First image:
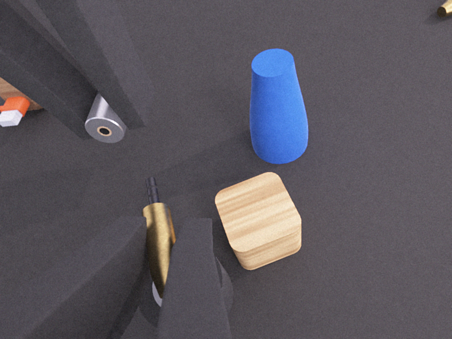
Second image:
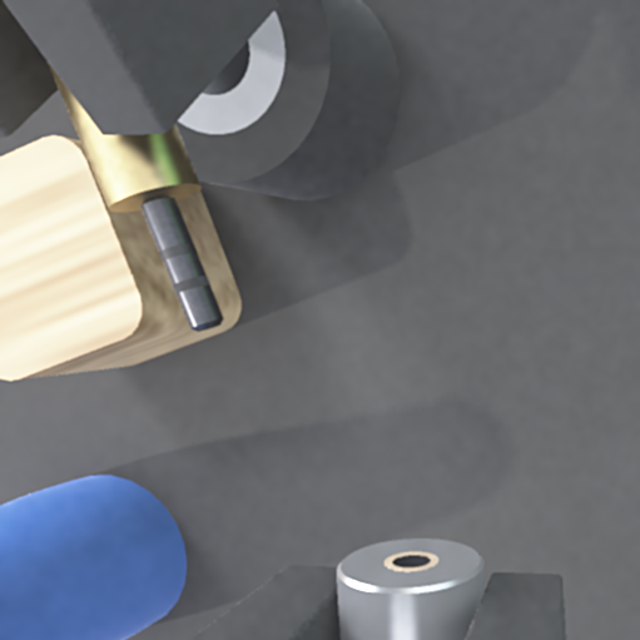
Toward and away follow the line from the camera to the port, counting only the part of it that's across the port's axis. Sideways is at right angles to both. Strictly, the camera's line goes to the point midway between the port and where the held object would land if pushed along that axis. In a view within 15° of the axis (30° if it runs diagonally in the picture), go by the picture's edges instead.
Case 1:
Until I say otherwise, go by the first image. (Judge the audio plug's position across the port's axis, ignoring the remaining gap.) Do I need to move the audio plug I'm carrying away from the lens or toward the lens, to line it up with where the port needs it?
I need to move it away from the lens.

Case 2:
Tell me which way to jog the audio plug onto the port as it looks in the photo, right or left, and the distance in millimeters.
Left, 21 millimeters

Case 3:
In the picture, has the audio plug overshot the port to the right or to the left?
It has overshot to the right.

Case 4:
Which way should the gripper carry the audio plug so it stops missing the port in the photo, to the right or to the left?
It should carry it to the left.

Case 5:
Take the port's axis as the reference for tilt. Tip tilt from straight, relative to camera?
12° away from the camera.

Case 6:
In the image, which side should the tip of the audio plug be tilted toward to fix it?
Right
